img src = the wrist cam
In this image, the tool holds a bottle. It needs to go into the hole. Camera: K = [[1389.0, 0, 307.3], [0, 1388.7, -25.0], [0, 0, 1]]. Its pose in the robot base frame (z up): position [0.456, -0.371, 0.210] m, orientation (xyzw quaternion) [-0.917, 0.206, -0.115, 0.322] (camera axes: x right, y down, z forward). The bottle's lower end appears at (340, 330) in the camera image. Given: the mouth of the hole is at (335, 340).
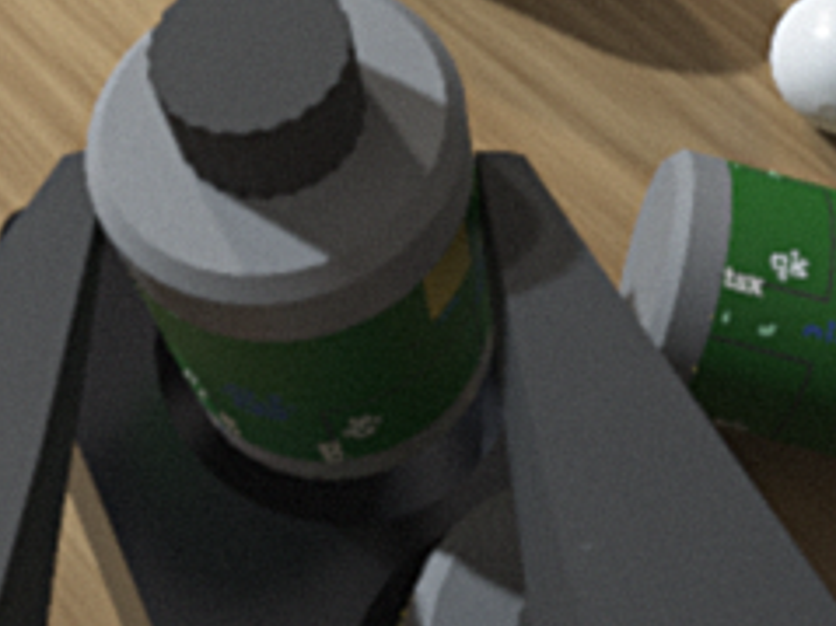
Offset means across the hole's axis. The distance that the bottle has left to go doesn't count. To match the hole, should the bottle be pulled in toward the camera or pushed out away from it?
Pushed out
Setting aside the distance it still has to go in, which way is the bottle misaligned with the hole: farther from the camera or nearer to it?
Nearer
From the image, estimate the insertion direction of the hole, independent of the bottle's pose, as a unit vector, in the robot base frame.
[0.00, 0.00, -1.00]
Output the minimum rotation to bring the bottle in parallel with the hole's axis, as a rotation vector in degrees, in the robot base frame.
[6, 12, 0]
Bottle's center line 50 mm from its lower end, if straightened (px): (388, 110)
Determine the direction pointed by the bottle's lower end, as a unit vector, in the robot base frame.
[0.21, -0.10, -0.97]
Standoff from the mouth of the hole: 5.2 mm
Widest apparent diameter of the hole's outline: 363 px
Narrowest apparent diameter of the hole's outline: 335 px
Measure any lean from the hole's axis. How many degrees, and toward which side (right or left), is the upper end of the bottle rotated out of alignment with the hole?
13° to the left
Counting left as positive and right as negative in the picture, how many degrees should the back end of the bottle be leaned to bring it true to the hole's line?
-13°
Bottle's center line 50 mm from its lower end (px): (271, 117)
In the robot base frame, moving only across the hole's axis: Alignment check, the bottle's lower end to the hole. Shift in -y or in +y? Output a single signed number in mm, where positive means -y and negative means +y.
-1.0
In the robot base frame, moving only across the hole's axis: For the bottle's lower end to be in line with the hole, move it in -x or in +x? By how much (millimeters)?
+x, 0.3 mm
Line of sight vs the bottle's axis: 26°
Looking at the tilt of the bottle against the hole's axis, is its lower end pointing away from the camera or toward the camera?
Away
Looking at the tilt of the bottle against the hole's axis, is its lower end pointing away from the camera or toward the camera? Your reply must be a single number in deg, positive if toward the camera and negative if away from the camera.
-3
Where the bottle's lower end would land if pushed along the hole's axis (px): (337, 347)
